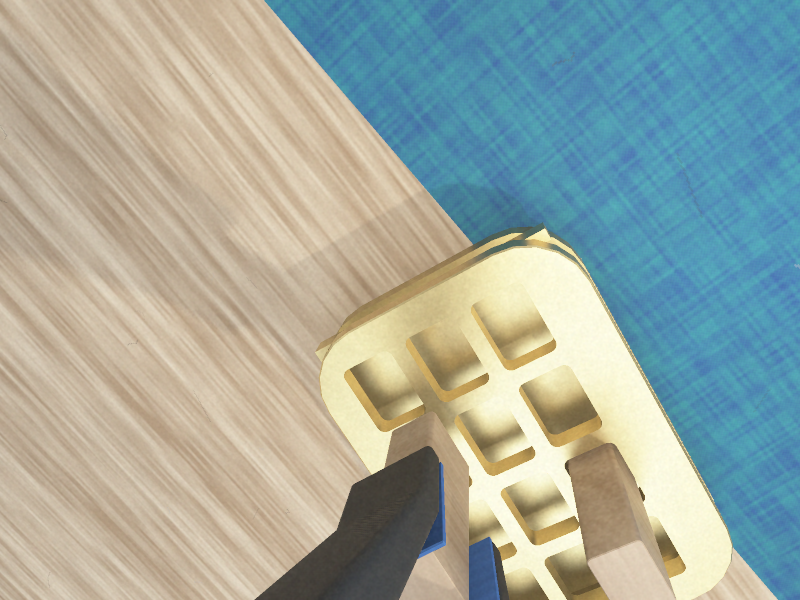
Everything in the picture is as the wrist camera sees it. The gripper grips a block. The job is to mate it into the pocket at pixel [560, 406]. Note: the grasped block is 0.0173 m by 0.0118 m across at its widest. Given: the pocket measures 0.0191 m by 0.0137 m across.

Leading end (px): (430, 450)
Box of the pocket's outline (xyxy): [515, 362, 605, 449]
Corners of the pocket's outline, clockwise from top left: (515, 387), (567, 362), (605, 426), (553, 449)
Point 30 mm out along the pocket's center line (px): (575, 477)
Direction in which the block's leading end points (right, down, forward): [0.09, -0.27, 0.96]
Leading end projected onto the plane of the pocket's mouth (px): (433, 430)

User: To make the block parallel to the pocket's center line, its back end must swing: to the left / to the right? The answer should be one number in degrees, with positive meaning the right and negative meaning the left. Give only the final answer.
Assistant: -1.6

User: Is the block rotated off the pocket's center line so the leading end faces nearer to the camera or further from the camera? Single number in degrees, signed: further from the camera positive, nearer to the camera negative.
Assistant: 2.6

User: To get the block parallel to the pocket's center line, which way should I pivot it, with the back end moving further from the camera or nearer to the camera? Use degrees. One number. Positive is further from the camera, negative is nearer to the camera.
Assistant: 2.6

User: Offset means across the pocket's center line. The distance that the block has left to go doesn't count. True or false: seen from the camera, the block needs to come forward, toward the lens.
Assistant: True

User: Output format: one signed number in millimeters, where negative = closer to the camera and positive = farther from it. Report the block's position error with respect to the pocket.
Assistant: 6.5

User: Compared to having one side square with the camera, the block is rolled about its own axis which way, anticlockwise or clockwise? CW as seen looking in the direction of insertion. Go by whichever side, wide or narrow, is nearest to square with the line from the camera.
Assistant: Anticlockwise

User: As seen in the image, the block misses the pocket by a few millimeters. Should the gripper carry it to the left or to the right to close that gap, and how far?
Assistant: To the right, 30.8 mm

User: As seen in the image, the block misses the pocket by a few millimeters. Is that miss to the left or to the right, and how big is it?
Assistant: To the left, 30.8 mm
